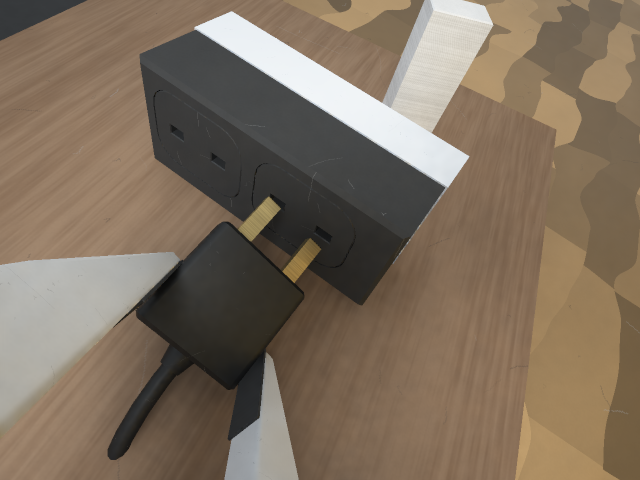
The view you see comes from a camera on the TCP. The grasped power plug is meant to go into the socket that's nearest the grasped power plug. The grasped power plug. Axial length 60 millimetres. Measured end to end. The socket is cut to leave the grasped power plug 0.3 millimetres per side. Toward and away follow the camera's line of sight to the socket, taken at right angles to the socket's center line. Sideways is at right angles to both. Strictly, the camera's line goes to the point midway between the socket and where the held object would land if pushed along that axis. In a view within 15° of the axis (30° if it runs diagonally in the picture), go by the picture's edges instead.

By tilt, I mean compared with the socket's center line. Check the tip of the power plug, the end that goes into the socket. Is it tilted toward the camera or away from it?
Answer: Toward the camera
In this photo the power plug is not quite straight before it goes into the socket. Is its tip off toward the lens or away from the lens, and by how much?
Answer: Toward the lens, 13°
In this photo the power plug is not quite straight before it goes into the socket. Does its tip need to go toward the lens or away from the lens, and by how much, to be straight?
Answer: Away from the lens, 13°
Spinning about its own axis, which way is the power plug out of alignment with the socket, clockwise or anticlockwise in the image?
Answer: It's out clockwise.
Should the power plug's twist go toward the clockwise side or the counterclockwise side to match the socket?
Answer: counterclockwise
